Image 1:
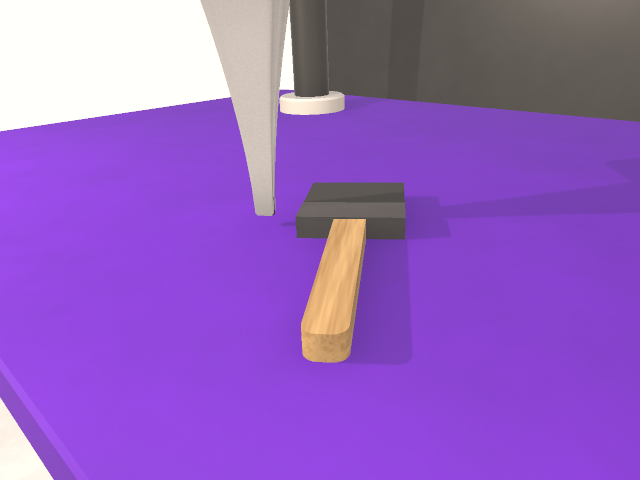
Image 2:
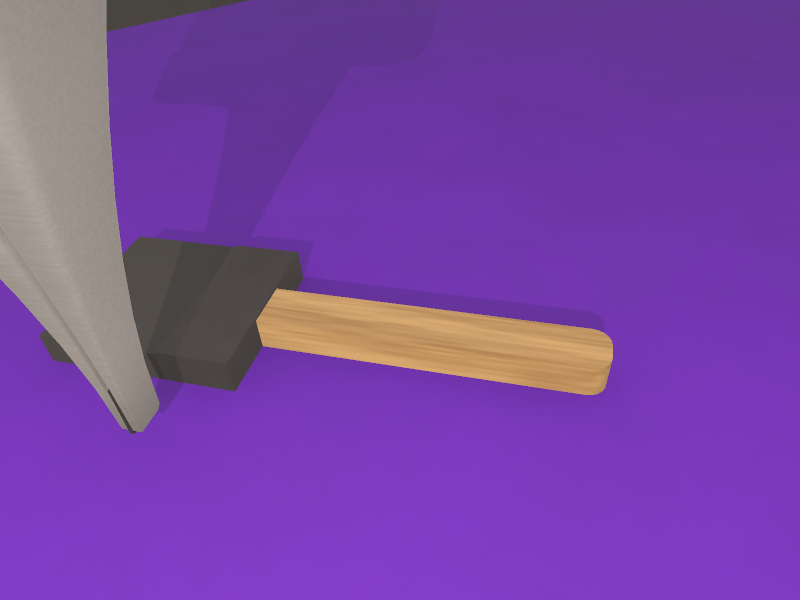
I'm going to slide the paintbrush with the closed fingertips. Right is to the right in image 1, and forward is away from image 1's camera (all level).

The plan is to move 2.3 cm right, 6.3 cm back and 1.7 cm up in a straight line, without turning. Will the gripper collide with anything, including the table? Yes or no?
No
